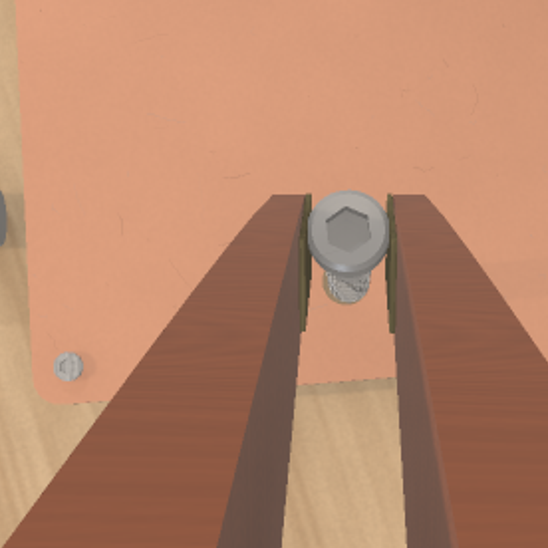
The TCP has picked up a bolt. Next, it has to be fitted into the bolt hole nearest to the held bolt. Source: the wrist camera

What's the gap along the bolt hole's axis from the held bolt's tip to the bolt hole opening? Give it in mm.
Hard to tell when looking along the axis: probably 4 to 22 mm. A look from the side would settle it.
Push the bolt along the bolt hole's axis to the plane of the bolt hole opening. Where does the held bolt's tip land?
[344, 289]
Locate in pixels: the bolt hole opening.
[346, 281]
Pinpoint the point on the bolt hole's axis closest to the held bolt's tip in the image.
[350, 273]
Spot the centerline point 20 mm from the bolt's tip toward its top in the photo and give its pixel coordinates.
[348, 257]
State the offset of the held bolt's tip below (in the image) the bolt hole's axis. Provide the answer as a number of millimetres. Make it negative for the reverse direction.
1.3
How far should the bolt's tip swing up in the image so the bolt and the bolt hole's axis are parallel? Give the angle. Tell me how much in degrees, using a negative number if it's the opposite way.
3
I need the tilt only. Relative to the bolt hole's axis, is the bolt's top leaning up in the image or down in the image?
Up
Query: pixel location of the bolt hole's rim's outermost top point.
[345, 257]
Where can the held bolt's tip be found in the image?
[349, 282]
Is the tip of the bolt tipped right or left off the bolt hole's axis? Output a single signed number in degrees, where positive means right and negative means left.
4
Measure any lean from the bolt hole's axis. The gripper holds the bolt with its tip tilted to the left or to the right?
The tip is tilted to the right.
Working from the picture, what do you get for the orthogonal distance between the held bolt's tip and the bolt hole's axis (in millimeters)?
1.4
